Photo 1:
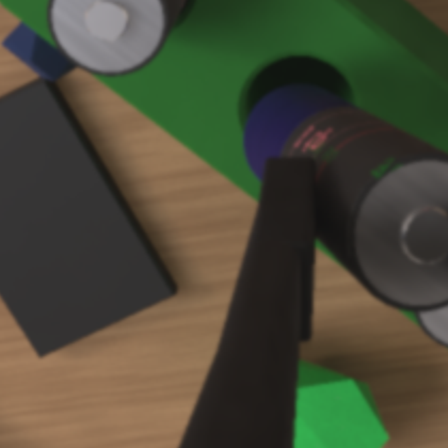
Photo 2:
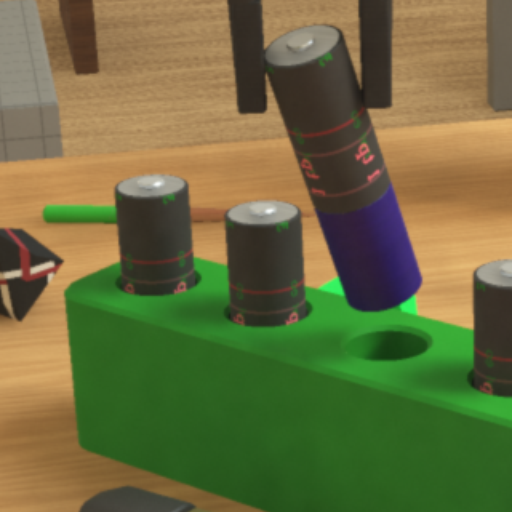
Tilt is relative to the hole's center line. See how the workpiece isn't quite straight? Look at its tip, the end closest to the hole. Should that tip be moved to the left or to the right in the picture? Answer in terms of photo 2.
Left
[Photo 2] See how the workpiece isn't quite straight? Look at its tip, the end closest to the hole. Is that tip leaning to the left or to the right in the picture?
Right
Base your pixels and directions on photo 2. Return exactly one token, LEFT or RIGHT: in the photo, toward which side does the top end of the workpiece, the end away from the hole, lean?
LEFT
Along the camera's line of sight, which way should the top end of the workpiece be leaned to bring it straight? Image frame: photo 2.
Away from the camera
